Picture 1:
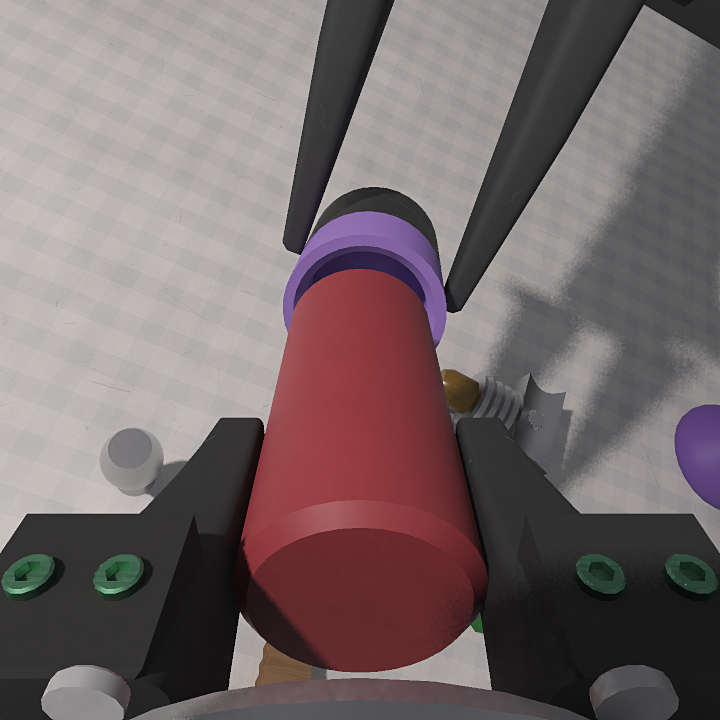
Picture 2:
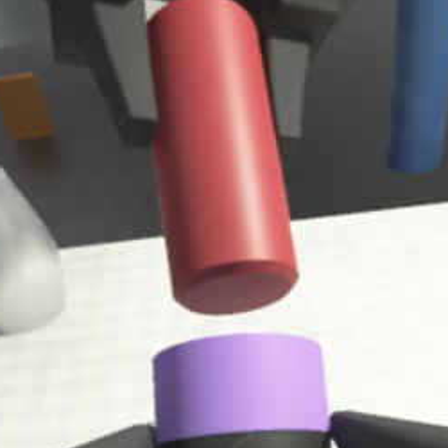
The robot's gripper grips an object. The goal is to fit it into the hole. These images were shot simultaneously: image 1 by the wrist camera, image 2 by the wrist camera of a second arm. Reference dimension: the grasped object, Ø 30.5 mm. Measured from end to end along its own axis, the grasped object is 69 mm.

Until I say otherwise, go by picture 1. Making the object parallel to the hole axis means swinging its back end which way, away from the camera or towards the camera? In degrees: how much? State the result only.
1° towards

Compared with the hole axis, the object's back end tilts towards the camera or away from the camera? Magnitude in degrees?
1° away

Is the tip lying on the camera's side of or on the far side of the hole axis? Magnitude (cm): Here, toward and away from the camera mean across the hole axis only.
0.29 cm to the camera's side

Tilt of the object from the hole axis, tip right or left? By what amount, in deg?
4° left

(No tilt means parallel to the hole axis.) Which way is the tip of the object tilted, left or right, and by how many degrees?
Left, 4 degrees
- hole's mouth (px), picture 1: (364, 314)
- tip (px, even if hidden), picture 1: (360, 330)
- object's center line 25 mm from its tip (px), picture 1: (360, 394)
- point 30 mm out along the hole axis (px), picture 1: (353, 378)
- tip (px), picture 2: (237, 296)
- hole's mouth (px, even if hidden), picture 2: (237, 358)
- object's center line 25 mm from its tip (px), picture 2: (221, 199)
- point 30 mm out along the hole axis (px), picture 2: (228, 240)
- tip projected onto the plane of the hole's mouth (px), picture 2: (241, 354)
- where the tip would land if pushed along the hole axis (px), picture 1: (364, 303)
